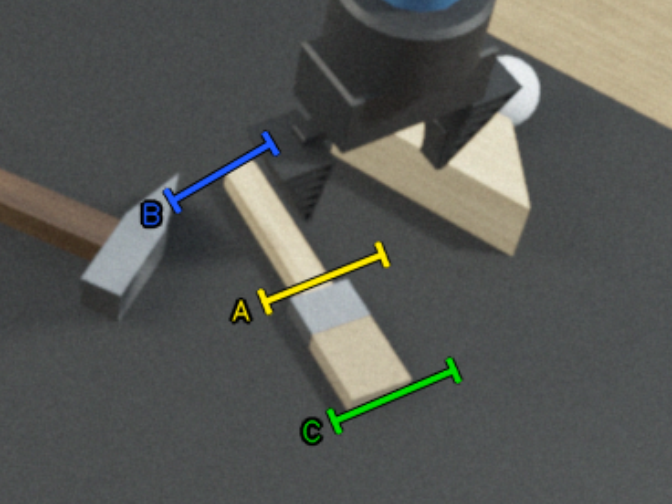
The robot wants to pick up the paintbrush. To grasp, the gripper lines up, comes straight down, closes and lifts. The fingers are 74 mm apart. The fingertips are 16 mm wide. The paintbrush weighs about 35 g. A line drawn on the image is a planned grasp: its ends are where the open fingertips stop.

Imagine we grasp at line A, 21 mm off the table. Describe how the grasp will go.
The fingers miss it, and close on air.
